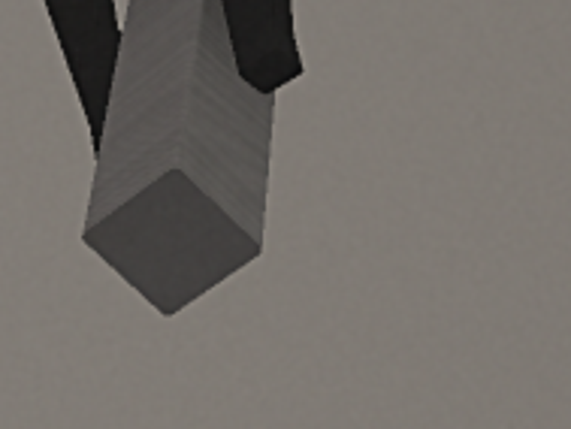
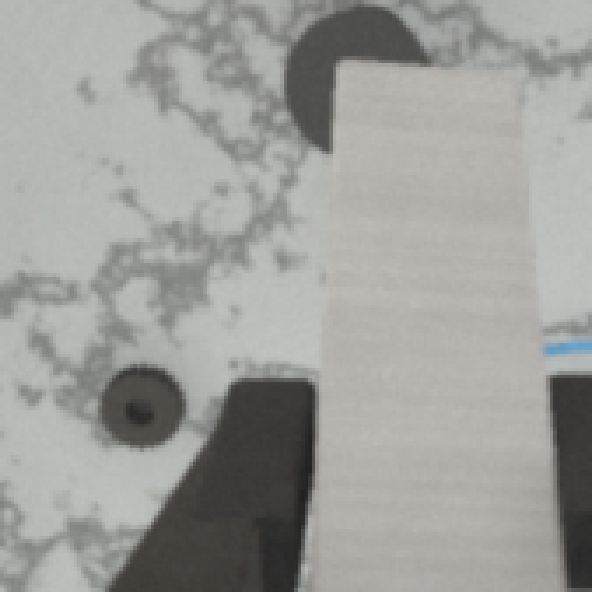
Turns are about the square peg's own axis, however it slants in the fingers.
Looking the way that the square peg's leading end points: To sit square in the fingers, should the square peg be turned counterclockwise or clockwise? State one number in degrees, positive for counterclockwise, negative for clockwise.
6

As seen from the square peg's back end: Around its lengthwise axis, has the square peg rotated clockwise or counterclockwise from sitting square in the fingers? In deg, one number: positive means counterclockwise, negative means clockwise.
-6

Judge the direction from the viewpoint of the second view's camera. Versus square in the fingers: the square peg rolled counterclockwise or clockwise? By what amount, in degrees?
Clockwise, 6°
